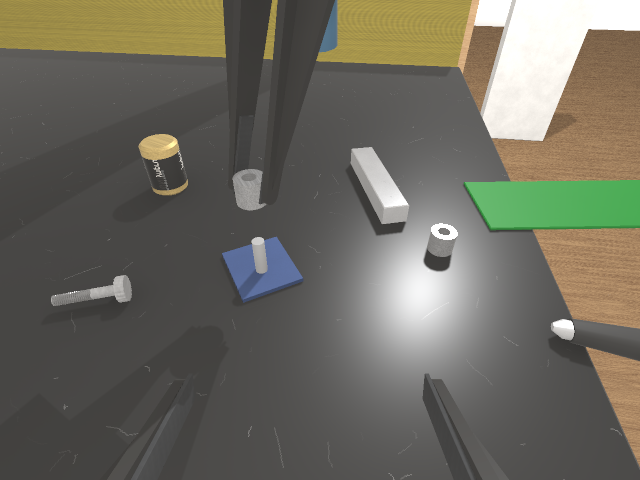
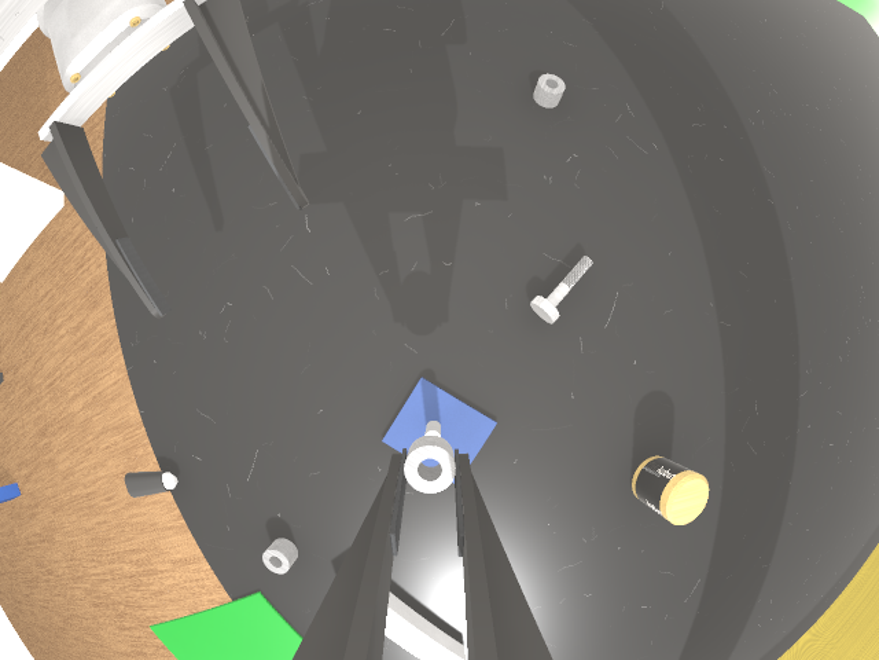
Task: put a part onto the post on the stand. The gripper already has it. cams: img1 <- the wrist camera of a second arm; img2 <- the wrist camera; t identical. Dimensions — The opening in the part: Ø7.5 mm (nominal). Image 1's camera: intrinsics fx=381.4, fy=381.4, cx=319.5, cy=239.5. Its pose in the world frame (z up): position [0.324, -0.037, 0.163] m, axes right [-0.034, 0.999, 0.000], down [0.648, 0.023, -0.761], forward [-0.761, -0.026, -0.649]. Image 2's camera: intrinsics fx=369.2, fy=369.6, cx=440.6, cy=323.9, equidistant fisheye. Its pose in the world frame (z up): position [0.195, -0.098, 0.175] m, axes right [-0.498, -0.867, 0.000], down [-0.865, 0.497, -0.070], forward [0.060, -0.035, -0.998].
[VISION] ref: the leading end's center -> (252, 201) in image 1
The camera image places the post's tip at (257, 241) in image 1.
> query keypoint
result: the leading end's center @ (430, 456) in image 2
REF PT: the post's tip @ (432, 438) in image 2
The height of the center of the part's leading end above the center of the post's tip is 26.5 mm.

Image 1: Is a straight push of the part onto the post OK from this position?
Yes. It's lined up and straight, so guide it straight on.
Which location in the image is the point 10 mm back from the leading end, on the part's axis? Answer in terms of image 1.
(250, 184)
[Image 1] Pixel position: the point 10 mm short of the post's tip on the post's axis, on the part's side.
(255, 227)
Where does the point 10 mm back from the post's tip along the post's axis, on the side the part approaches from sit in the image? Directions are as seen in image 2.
(432, 444)
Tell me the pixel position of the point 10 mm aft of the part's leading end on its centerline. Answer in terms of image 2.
(430, 465)
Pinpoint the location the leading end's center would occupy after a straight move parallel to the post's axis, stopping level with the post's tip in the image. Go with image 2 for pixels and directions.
(432, 438)
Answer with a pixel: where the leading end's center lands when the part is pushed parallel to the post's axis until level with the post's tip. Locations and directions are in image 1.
(257, 241)
